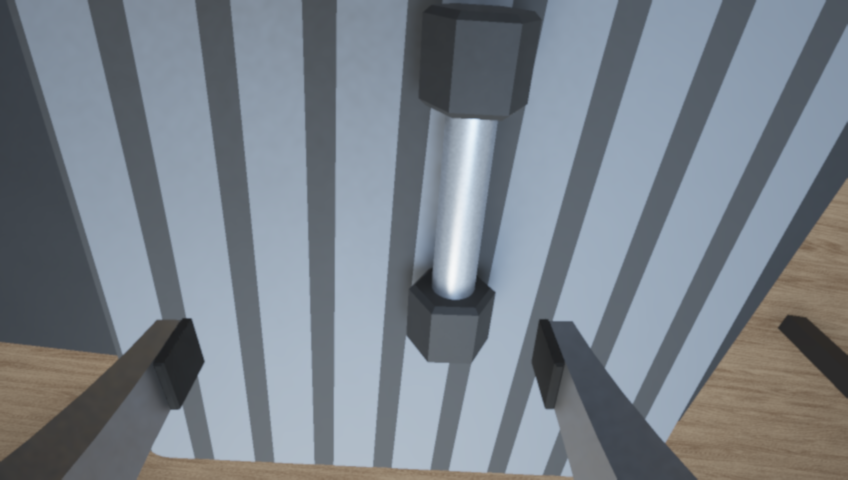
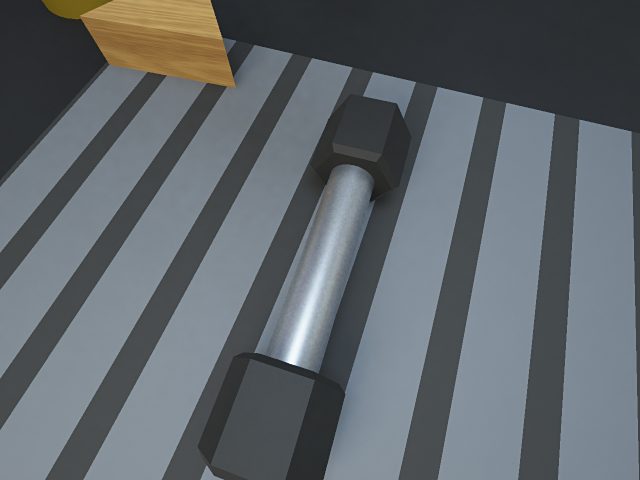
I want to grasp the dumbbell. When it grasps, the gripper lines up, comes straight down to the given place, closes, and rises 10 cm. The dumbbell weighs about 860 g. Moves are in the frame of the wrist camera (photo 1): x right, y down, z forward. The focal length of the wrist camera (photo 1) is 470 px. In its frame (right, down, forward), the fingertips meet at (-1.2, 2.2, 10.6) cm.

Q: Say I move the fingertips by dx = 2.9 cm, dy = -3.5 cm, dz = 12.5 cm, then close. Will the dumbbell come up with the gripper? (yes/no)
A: no

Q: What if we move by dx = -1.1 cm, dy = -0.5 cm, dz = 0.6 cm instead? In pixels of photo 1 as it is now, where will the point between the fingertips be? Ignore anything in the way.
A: (326, 314)

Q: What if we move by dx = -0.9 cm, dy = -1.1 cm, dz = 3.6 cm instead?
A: (352, 278)
